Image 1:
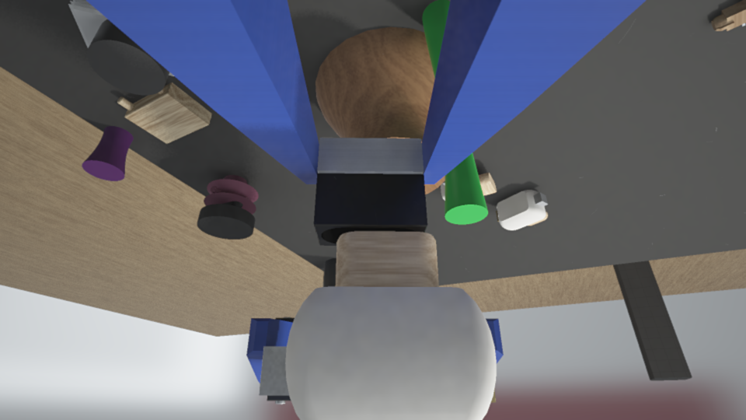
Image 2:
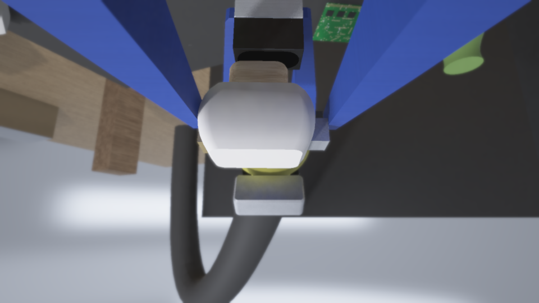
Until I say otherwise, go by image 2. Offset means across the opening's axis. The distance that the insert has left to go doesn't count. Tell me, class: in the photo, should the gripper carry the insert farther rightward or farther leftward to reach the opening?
It should carry it farther rightward.
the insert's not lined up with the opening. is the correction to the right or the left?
to the right
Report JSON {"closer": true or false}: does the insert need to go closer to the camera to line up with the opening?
{"closer": true}
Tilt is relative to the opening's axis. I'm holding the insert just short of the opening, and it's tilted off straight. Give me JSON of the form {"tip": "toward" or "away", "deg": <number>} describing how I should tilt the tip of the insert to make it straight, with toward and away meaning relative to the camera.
{"tip": "toward", "deg": 4}
